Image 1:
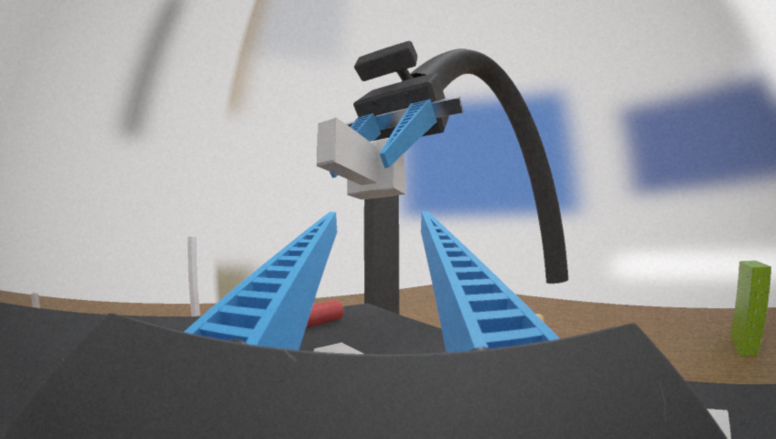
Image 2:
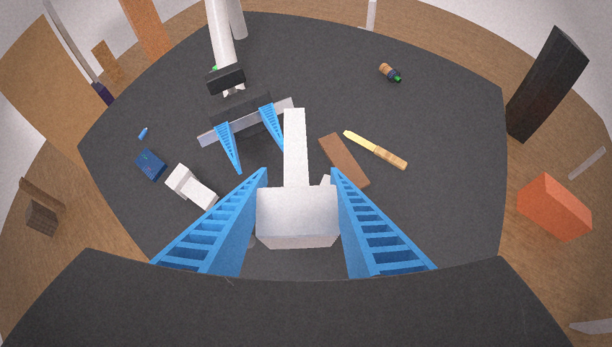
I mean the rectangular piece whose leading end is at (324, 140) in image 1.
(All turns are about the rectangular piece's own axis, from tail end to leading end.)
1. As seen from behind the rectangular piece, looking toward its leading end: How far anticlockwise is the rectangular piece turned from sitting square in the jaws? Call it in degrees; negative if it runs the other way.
0
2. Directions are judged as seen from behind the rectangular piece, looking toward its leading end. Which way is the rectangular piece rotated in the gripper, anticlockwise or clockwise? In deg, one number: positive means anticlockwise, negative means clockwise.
0
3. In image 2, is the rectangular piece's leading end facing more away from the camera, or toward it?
Away
